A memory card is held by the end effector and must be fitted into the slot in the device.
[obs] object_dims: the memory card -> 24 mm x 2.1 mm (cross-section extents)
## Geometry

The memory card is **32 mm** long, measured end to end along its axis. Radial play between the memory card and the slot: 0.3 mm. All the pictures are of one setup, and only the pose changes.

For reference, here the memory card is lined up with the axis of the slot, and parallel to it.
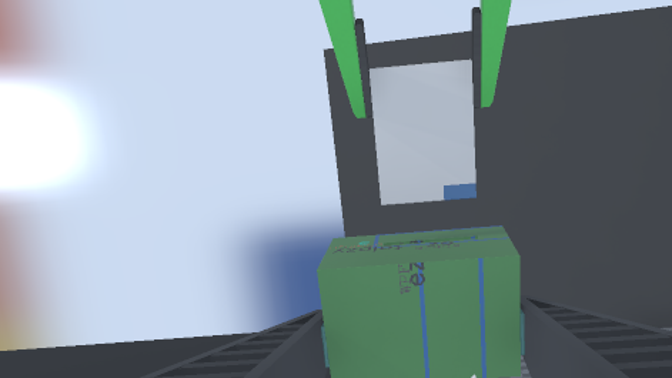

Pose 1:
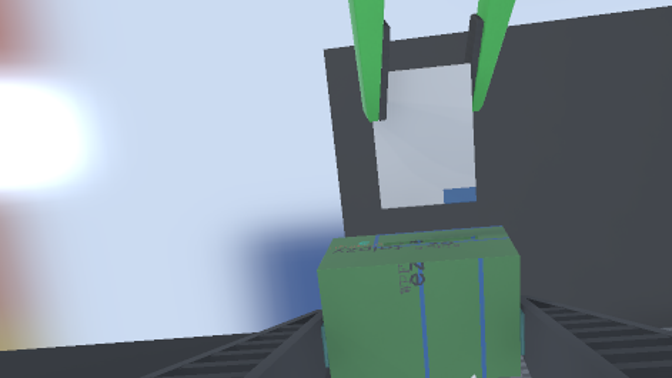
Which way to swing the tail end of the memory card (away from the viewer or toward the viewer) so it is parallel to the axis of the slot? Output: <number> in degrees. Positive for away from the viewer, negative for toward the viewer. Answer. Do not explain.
+1
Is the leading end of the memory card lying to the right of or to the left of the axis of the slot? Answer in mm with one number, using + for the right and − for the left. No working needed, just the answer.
0.0
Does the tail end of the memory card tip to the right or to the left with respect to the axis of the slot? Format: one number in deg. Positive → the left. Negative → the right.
+1
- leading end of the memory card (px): [428, 204]

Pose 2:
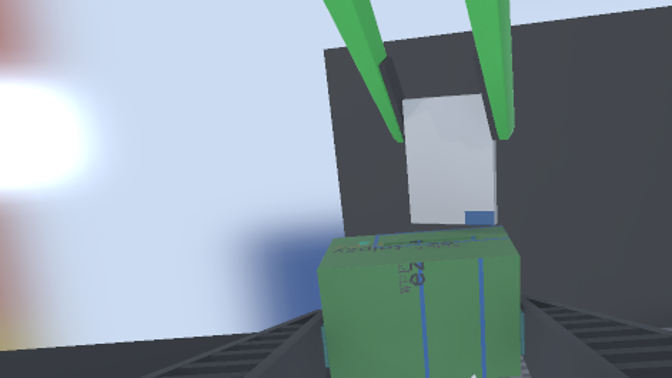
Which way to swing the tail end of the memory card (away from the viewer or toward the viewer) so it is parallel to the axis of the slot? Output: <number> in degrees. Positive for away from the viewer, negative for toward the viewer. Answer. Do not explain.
0
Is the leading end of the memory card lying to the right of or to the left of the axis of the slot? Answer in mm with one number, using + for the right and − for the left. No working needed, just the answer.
+6.0
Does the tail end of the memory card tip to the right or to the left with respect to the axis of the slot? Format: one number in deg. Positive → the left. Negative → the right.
0
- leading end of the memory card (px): [453, 223]

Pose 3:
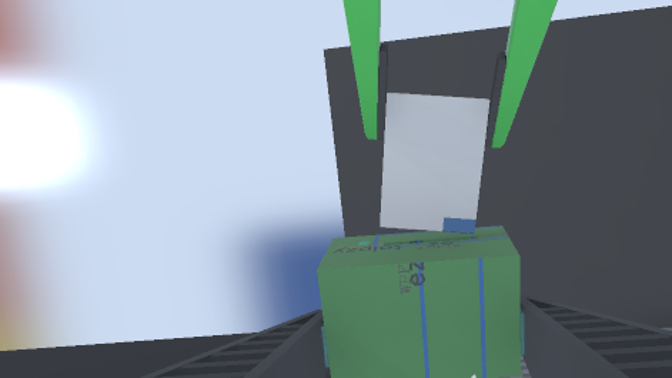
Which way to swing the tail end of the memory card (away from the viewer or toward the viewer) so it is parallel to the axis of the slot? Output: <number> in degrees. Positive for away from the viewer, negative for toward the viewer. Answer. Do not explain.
+3
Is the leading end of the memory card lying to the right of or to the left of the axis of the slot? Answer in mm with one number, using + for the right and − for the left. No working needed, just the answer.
-0.8
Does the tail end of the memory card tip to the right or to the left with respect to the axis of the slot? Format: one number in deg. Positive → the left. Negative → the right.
-8
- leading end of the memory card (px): [426, 229]

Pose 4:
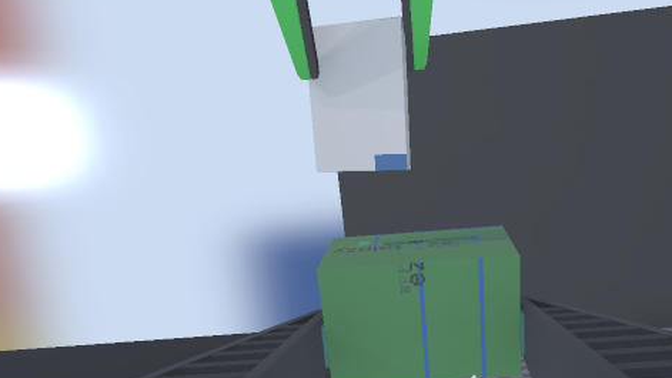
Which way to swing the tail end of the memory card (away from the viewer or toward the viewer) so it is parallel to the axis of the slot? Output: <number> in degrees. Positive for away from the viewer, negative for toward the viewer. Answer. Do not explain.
-2
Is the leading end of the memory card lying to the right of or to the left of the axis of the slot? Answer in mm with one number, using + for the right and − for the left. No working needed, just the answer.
-15.6
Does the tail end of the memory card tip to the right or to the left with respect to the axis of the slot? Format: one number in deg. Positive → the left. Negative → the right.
-2
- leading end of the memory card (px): [362, 170]
